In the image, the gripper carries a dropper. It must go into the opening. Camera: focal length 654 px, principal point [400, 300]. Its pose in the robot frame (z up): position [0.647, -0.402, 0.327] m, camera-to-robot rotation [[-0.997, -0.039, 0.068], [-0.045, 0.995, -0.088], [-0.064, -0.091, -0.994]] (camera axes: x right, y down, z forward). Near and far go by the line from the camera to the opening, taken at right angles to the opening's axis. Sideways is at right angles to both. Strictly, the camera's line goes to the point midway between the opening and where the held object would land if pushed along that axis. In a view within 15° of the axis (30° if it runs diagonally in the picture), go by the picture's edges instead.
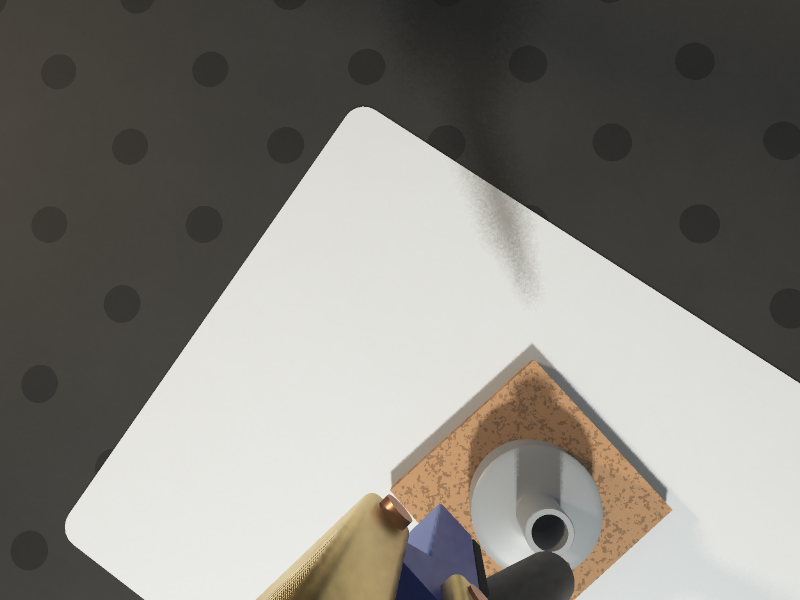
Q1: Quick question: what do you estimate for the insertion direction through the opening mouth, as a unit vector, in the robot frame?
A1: [0.00, 0.00, -1.00]

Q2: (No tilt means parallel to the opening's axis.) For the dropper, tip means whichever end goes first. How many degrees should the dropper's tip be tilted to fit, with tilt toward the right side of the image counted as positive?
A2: -12°

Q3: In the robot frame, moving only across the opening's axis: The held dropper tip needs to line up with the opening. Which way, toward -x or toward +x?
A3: -x

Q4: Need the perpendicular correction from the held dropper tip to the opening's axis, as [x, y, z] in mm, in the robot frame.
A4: [-1.4, 0.5, 0.0]

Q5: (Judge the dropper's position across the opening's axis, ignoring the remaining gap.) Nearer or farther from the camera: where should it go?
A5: farther

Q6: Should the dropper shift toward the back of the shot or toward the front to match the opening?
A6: Toward the back

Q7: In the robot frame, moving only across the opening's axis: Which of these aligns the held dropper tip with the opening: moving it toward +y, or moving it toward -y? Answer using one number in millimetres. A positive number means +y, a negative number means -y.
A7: +0.5

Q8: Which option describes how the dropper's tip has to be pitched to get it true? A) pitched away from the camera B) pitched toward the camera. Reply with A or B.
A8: B

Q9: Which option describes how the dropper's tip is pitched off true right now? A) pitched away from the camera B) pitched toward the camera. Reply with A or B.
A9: A
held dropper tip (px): [566, 565]
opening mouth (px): [549, 533]
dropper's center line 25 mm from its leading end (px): [551, 576]
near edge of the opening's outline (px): [540, 517]
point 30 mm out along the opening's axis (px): [564, 556]
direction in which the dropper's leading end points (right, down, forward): [0.40, 0.23, 0.89]
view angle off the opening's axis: 17°
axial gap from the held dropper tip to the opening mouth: 41.3 mm
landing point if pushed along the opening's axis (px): [546, 531]
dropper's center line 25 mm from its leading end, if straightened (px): [583, 593]
